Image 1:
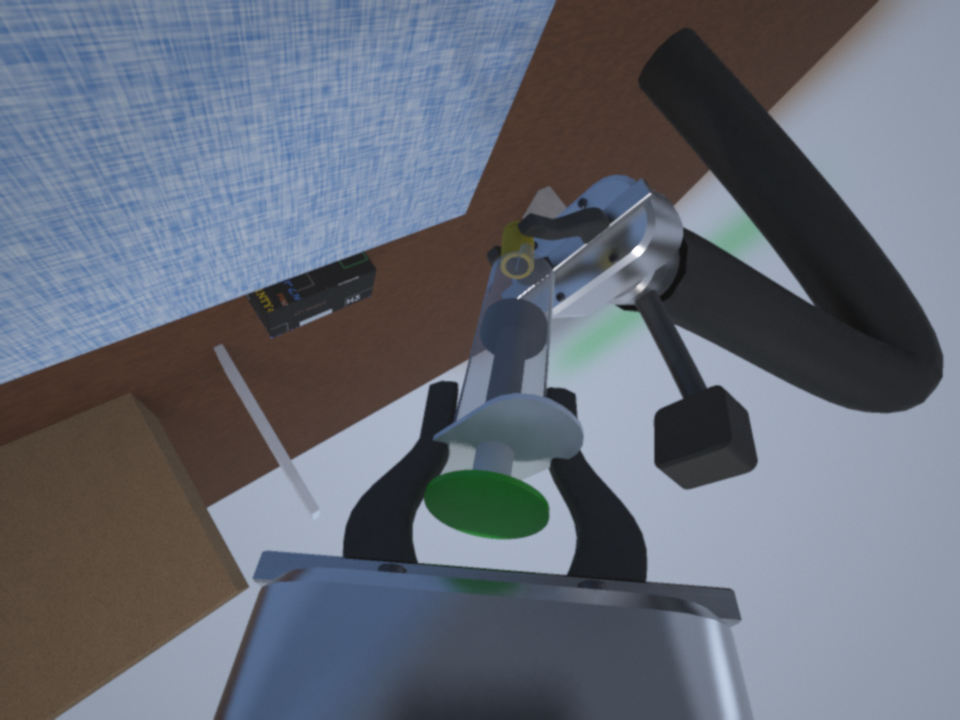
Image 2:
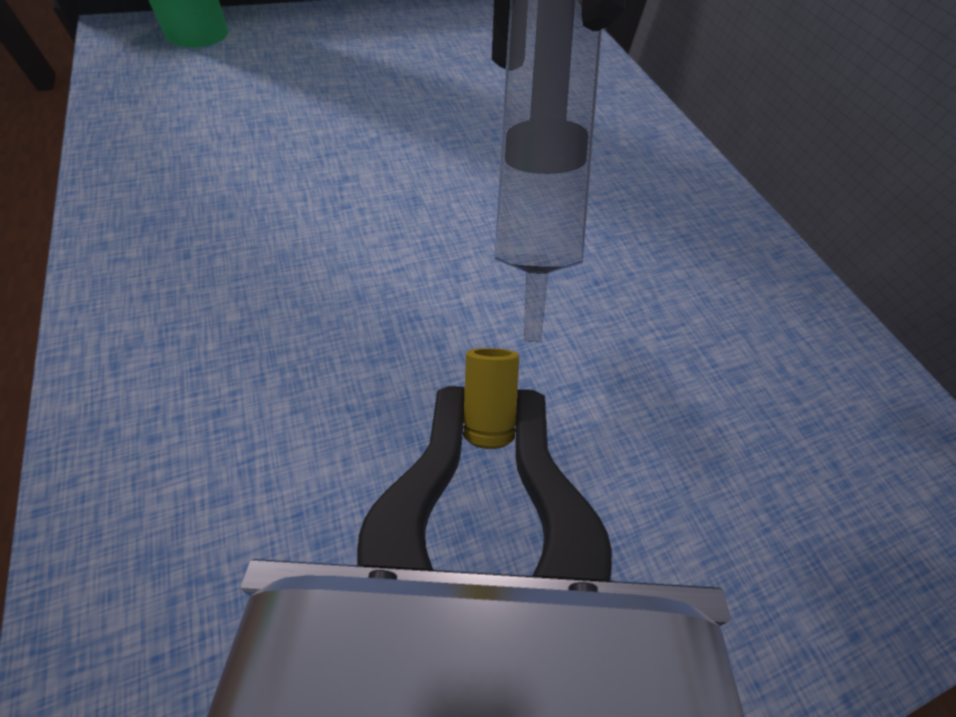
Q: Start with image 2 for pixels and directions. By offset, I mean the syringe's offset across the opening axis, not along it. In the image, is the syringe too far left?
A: No
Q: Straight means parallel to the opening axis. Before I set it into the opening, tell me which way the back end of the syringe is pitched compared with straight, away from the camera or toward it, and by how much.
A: Away from the camera by 7°
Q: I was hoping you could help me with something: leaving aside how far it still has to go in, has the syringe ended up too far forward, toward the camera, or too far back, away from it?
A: back
